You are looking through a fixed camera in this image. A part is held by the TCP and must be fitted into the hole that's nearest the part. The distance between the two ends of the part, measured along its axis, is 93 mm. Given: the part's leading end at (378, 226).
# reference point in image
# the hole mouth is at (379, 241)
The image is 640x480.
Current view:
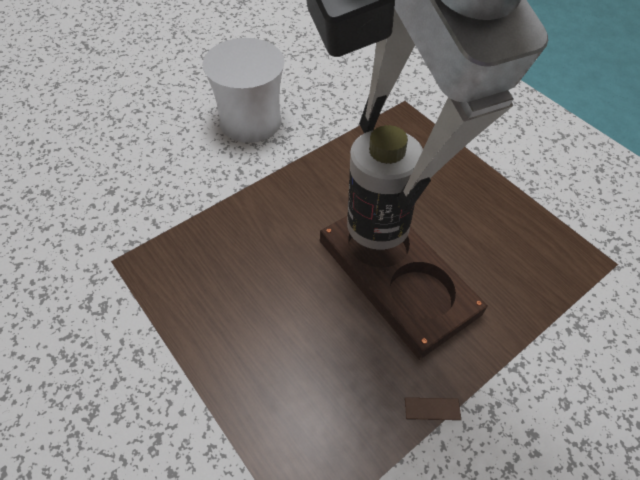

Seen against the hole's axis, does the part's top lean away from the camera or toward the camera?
Away

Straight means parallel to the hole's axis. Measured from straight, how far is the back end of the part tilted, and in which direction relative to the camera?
1.8°, away from the camera

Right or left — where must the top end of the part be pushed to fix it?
It must be pushed to the right.

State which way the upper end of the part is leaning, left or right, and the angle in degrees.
Left, 2.4 degrees

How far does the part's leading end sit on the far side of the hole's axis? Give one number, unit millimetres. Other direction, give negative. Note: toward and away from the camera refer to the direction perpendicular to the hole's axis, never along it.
-5.0

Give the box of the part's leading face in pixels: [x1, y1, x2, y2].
[349, 204, 407, 248]

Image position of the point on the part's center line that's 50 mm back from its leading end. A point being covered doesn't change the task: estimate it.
(383, 182)

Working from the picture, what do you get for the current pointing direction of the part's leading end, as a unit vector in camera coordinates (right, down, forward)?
[0.01, 0.61, 0.79]

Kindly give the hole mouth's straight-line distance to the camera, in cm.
44.7 cm

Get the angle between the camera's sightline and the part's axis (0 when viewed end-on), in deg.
39.4 degrees

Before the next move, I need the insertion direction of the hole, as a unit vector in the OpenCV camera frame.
[-0.02, 0.58, 0.82]

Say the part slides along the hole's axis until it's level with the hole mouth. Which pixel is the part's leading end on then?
(374, 245)

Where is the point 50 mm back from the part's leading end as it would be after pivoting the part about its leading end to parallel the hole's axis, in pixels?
(386, 185)
